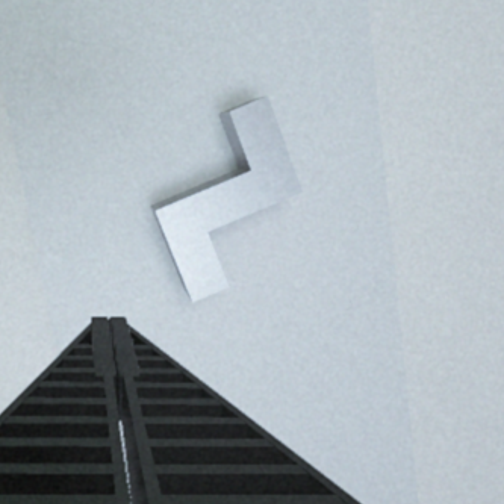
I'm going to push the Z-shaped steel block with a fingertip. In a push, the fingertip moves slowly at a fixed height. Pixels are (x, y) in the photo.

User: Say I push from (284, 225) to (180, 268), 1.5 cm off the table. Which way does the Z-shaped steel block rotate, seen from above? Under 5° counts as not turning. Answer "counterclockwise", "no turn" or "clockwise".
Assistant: clockwise
